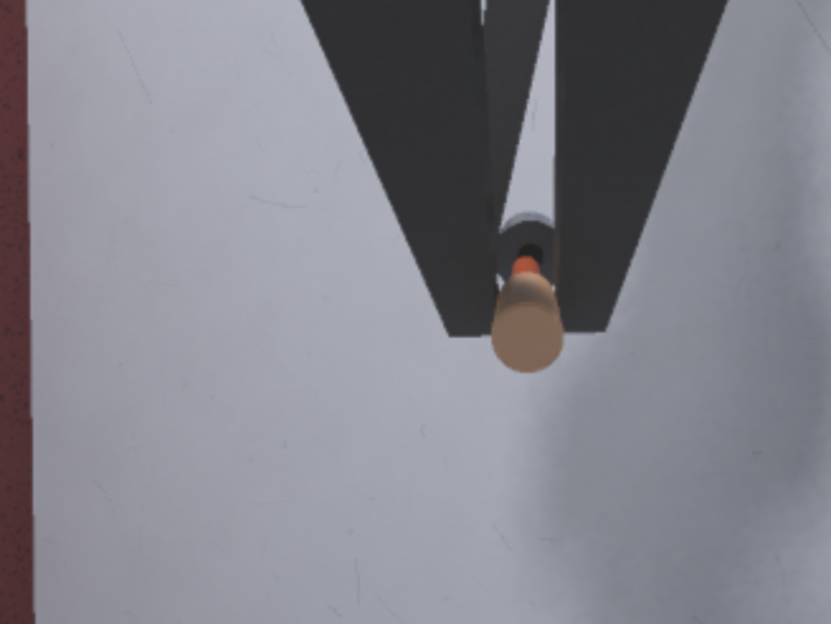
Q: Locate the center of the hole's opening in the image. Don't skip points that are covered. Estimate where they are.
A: x=530, y=256
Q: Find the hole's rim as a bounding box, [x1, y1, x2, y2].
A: [517, 243, 543, 270]
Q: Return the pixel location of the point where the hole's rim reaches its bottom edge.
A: x=530, y=270
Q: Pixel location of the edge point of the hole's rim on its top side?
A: x=530, y=243
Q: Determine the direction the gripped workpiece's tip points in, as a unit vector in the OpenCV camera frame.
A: [-0.07, -0.12, 0.99]
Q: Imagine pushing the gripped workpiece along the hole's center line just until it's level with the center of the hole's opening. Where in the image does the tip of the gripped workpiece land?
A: x=525, y=264
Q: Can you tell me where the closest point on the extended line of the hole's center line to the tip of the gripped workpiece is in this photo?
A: x=531, y=262
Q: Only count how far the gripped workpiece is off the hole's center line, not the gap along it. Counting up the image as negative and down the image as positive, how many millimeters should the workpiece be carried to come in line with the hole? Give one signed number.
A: -1.4 mm
